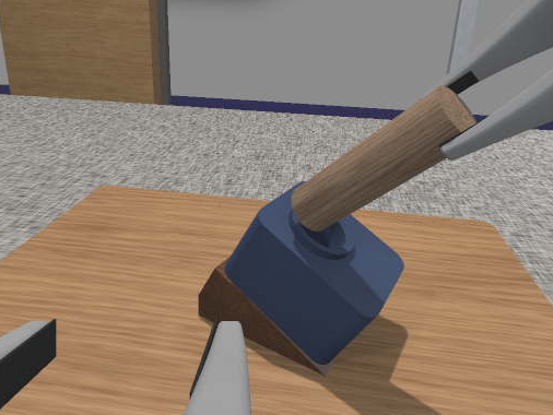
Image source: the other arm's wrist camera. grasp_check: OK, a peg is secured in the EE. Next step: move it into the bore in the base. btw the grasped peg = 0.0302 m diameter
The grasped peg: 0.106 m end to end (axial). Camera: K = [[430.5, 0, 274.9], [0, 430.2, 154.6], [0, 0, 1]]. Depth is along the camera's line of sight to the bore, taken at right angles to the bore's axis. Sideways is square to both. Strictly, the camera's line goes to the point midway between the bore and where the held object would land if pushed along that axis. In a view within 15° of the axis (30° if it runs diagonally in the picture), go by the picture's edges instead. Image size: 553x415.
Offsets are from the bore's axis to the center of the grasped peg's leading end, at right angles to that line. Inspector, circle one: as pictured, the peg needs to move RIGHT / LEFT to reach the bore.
Right
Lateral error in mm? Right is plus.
-13 mm
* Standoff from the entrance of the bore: 0.012 m
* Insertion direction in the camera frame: [-0.44, 0.74, 0.51]
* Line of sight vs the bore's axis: 55°
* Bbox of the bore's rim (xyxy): [300, 205, 347, 246]
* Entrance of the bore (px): (324, 225)
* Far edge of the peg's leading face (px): (320, 196)
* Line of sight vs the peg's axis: 50°
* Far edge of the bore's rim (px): (332, 213)
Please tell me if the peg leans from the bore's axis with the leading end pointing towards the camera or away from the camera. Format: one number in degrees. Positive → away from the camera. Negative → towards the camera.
8
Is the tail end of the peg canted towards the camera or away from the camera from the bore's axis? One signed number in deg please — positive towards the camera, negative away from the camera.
8
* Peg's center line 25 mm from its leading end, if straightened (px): (330, 179)
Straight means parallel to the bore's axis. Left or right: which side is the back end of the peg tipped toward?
Right
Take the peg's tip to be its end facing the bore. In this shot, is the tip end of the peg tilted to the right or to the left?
It's tilted to the left.
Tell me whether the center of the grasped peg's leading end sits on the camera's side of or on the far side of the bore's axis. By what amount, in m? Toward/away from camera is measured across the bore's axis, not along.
0.012 m to the camera's side
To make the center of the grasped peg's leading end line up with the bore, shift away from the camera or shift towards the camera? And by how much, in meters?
0.012 m away
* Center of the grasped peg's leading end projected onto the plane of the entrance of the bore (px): (301, 221)
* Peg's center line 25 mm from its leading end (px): (338, 190)
